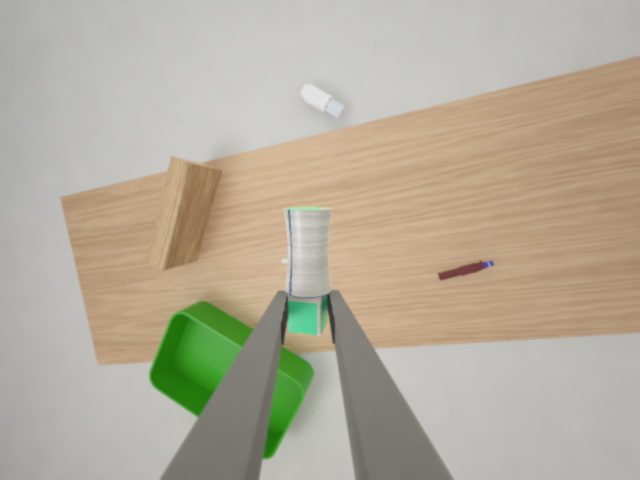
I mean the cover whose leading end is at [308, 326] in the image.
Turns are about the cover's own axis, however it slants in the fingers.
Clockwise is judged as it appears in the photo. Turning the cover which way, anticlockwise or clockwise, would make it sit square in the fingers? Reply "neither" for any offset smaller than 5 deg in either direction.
anticlockwise

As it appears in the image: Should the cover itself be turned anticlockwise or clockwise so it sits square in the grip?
anticlockwise

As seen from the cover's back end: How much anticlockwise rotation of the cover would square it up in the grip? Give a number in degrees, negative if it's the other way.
+15

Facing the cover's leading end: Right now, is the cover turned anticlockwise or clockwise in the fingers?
anticlockwise

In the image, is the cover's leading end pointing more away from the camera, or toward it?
away
